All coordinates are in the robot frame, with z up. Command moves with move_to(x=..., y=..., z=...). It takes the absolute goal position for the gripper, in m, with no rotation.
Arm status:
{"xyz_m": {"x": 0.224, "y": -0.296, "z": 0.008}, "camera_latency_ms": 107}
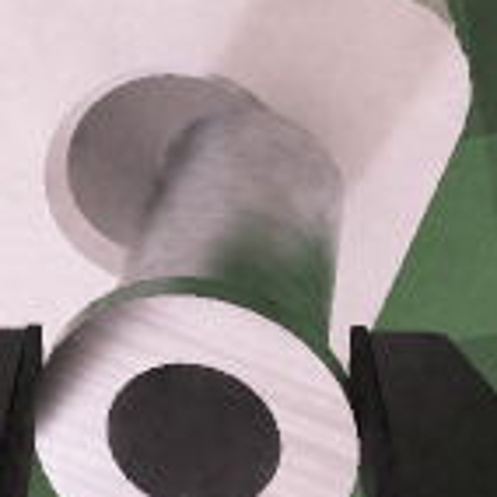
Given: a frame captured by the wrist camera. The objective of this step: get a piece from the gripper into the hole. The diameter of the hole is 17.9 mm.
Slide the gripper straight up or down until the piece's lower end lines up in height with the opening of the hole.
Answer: move_to(x=0.224, y=-0.296, z=0.006)
